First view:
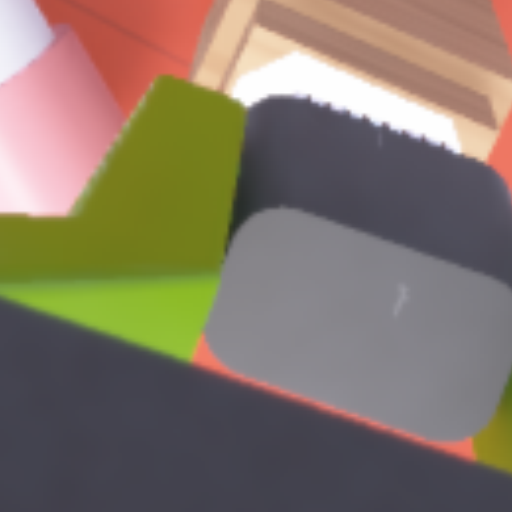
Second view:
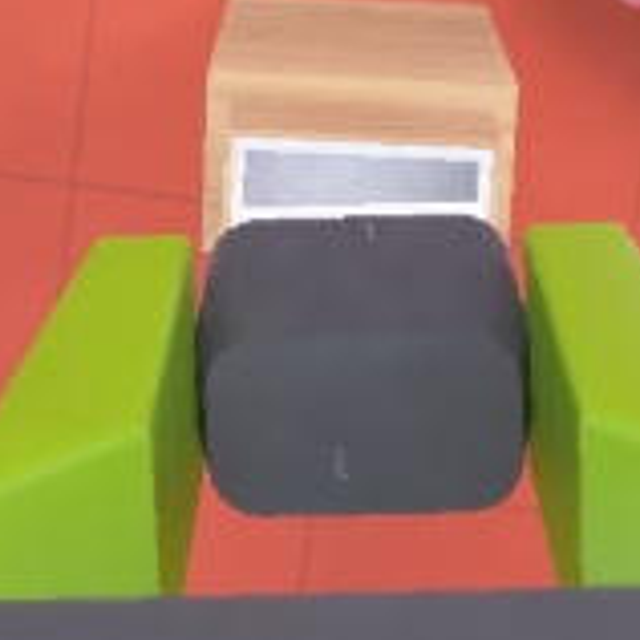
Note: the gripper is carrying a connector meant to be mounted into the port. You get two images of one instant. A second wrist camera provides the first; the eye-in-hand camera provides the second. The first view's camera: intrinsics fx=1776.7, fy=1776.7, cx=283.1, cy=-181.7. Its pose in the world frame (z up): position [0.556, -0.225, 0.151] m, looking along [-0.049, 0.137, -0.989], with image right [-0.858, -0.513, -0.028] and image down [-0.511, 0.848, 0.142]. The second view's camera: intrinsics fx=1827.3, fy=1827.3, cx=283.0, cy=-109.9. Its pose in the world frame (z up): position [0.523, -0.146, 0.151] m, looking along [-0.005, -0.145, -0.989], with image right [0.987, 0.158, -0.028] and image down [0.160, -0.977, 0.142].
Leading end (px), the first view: [357, 163]
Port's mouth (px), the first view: [348, 141]
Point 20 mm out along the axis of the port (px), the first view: [350, 239]
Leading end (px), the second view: [358, 255]
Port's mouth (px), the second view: [359, 205]
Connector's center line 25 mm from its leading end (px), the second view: [363, 405]
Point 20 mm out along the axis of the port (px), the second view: [363, 303]
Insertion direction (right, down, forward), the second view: [0.03, -0.14, 0.99]
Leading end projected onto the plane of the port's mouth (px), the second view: [356, 219]
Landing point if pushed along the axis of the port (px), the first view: [356, 128]

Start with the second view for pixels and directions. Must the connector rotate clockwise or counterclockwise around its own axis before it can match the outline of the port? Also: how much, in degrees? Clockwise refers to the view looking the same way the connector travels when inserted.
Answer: Clockwise, 5°

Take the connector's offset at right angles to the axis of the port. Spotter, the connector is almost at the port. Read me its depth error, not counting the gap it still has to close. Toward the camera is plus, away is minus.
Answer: -1.1 mm

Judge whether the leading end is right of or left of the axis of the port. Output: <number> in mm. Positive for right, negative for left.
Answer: -0.3

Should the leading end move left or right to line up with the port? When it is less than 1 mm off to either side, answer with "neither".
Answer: neither

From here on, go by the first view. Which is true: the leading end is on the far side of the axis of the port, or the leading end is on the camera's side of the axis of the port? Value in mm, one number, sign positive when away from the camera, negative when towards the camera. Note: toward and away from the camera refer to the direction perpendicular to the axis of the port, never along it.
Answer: -1.0
